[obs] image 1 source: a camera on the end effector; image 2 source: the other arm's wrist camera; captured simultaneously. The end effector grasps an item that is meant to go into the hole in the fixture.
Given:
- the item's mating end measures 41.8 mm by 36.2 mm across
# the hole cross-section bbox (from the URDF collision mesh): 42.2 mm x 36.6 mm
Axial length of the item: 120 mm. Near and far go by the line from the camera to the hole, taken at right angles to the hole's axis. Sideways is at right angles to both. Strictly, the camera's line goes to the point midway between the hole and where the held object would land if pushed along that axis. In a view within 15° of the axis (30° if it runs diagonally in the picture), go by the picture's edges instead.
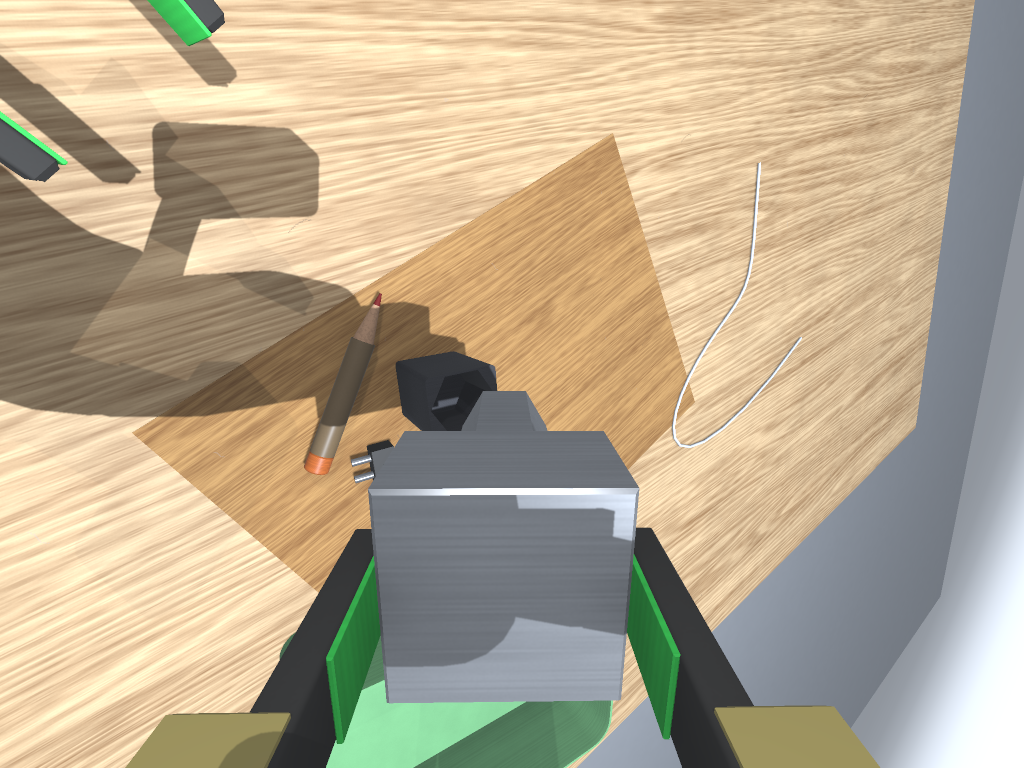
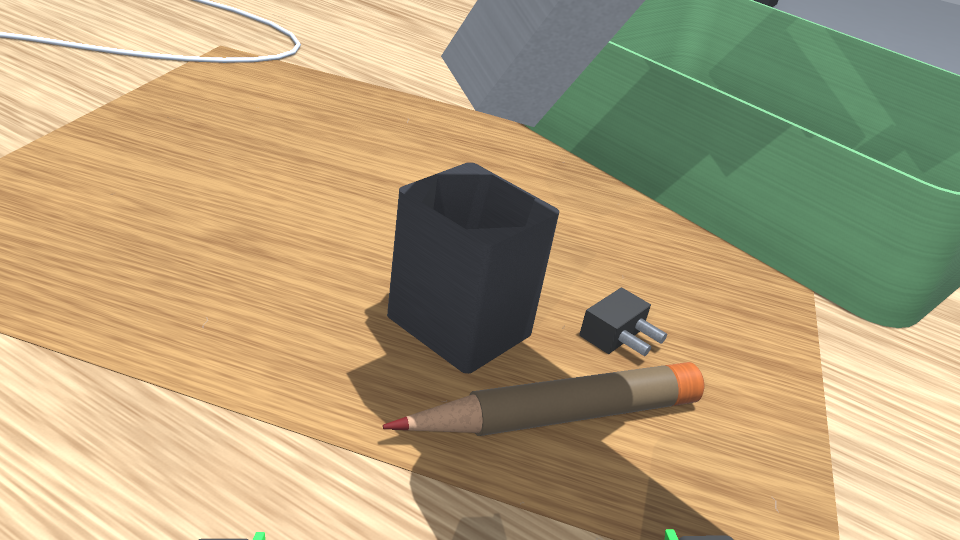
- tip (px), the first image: (504,425)
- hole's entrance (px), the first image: (464,403)
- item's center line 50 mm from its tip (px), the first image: (504,470)
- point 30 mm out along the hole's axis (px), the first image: (488,416)
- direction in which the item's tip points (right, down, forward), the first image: [-0.02, -0.25, 0.97]
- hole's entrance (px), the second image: (479,200)
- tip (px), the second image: (499,74)
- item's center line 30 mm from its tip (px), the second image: (549,8)
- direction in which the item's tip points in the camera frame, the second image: [-0.47, 0.46, 0.76]
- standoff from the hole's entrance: 46.4 mm
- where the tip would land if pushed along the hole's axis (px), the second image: (479,200)
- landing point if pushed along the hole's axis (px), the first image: (464,402)

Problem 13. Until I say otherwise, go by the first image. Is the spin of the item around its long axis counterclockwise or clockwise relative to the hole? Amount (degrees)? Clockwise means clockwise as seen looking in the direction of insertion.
clockwise, 5°

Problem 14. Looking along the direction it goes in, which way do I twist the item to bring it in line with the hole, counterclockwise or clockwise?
Twist it 5° counterclockwise.

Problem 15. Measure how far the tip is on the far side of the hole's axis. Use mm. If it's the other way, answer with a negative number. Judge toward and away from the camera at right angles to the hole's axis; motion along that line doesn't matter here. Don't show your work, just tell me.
-0.1

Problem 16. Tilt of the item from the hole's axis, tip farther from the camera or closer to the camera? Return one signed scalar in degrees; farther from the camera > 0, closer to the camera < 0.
25

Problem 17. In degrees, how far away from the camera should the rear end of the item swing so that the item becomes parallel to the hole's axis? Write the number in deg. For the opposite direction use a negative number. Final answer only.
25

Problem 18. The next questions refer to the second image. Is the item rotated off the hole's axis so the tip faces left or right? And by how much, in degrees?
left, 22°

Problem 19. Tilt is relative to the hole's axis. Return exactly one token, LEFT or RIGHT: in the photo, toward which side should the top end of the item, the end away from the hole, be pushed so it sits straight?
LEFT
